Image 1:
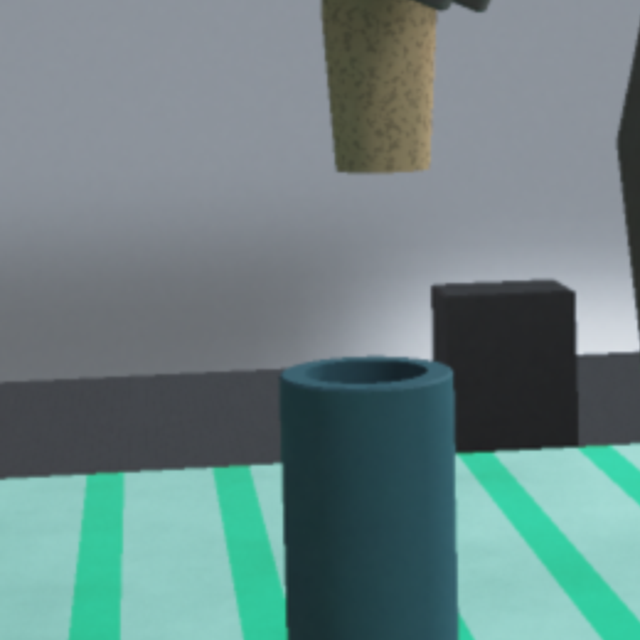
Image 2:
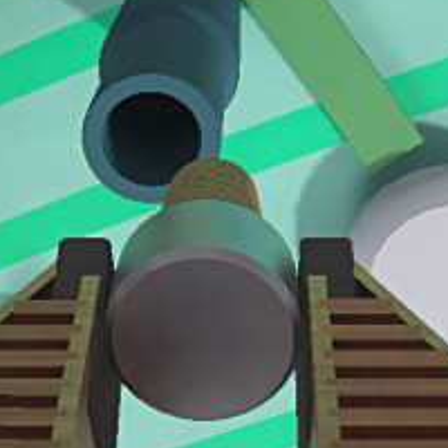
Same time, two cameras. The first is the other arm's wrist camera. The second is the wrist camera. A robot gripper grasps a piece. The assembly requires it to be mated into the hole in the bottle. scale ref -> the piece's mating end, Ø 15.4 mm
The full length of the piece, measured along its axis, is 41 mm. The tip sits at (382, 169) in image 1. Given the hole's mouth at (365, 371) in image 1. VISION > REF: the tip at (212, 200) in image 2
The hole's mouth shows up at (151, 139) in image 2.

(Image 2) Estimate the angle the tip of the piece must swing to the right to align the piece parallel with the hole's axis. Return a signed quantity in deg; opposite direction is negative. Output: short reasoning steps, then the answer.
Tip at (212, 200)
30 mm back along its center line: (205, 295)
If it were straight, that would be at (205, 295)
The difference has a component of 0.0 px to the right
At about 8.67 px/mm, that's 0.0 / 8.67 = 0.0 mm
Its back end leans asin(0.0 / 30) = 0° that way
=> 0
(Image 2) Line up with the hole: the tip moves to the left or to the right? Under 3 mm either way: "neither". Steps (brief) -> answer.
Tip at (212, 200), hole at (151, 139)
Gap along the axis ≈ 25.5 mm
Pushed straight in, it lands at (217, 142)
Its miss has a component of 65.3 px to the right
Scale that way ≈ 6.24 px/mm
Offset = 65.3 / 6.24 = 10.5 mm
=> left
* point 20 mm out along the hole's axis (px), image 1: (361, 218)
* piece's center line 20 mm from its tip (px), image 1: (379, 20)
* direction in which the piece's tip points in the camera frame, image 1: [0.03, 1.00, 0.07]
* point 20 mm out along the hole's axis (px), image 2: (140, 183)
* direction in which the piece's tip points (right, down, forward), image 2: [0.00, -0.49, 0.87]
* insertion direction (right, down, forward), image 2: [0.00, -0.49, 0.87]
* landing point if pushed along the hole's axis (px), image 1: (387, 356)
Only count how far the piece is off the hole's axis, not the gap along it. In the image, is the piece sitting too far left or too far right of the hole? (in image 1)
Right
